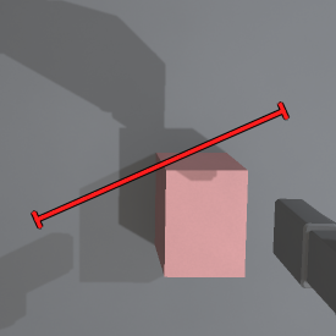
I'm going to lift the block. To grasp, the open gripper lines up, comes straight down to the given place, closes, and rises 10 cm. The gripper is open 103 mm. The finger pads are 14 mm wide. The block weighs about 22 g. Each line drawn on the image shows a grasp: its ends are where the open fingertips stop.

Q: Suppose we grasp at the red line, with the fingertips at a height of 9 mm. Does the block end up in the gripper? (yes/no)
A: no
